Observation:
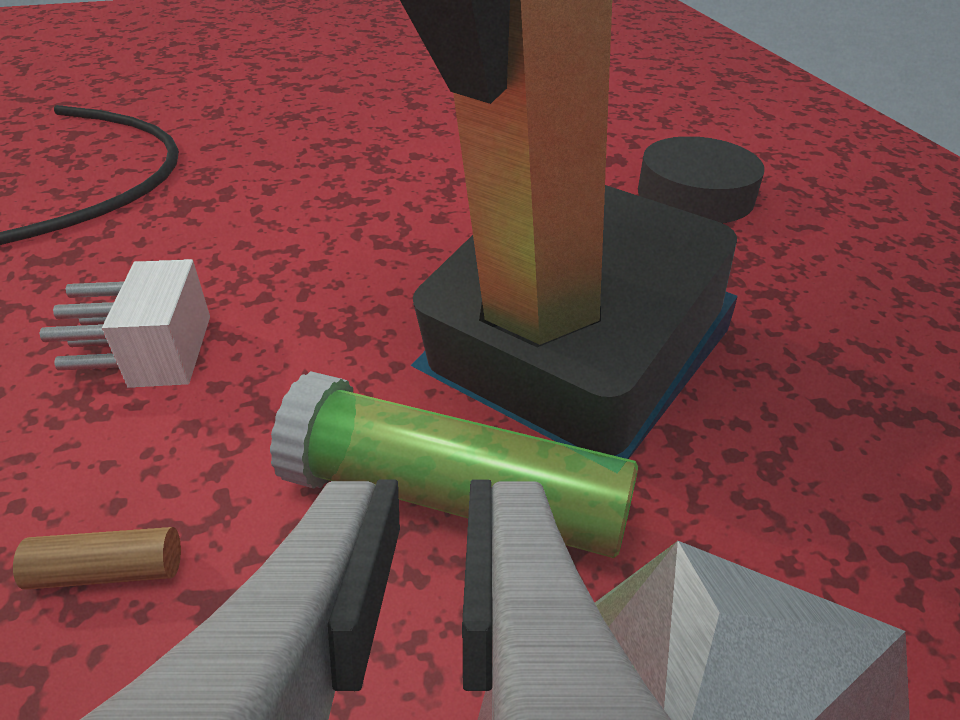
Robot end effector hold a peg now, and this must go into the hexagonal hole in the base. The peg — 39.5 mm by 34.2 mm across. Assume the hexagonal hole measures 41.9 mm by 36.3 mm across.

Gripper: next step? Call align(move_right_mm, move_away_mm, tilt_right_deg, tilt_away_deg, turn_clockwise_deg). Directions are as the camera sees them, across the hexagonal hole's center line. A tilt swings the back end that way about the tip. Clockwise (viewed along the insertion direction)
align(-0.7, 0.4, 0, 0, 0)
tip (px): (543, 296)
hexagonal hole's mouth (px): (541, 296)
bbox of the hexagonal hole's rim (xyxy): [479, 253, 600, 344]
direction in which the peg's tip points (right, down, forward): [0.09, 0.64, 0.77]
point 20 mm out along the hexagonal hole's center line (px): (538, 246)
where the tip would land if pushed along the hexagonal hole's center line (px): (543, 297)
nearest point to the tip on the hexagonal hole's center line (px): (540, 295)
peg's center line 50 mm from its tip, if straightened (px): (536, 155)
